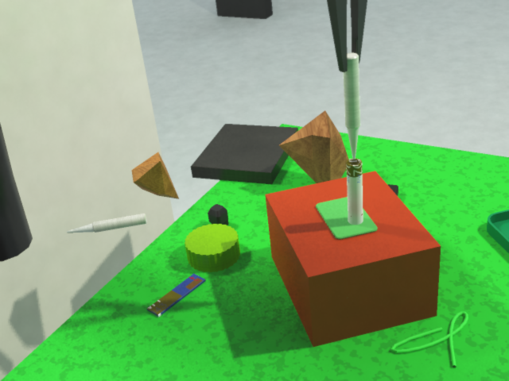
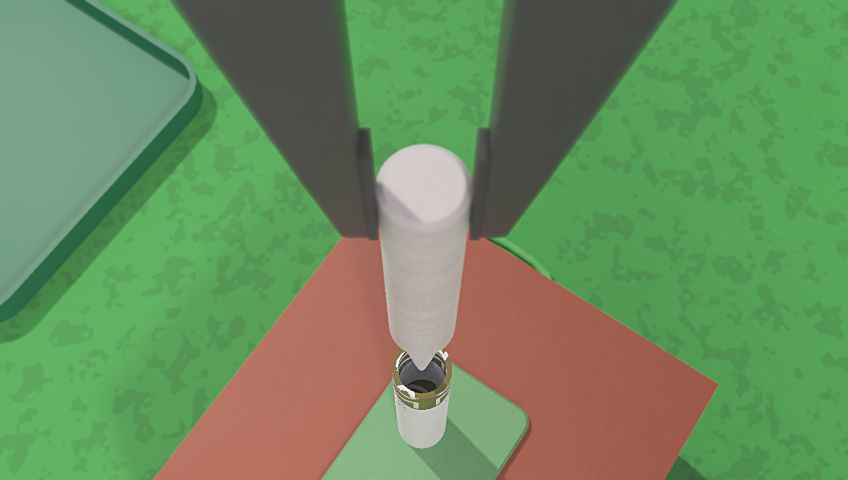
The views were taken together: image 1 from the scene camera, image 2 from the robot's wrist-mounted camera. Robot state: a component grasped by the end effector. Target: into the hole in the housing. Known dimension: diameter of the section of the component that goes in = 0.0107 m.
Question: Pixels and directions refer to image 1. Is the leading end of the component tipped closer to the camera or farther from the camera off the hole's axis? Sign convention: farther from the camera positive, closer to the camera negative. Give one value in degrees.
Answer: 0
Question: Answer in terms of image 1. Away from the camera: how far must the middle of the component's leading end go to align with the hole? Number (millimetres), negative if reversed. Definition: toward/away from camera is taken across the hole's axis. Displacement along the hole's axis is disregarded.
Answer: -0.1
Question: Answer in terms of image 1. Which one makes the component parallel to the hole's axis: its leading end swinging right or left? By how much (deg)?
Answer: 1 deg left
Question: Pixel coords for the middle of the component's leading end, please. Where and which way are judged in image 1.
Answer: (354, 158)
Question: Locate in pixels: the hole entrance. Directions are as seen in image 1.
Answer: (354, 162)
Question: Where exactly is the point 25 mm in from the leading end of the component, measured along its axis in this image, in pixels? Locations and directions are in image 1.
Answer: (353, 133)
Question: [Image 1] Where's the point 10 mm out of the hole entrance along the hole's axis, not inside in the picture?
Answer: (353, 152)
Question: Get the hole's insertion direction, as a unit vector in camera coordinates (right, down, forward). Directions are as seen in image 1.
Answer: [0.10, 0.86, 0.51]
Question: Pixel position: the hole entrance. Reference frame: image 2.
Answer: (422, 369)
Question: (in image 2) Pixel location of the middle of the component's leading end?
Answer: (421, 365)
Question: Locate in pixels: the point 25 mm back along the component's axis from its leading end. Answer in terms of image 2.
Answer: (422, 334)
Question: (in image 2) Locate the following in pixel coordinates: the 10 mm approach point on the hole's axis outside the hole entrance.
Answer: (422, 357)
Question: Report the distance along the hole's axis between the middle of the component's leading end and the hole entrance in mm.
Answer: 3.2 mm
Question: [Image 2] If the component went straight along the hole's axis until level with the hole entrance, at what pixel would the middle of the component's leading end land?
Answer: (421, 369)
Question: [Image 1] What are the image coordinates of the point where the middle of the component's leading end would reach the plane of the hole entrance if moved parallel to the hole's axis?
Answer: (354, 162)
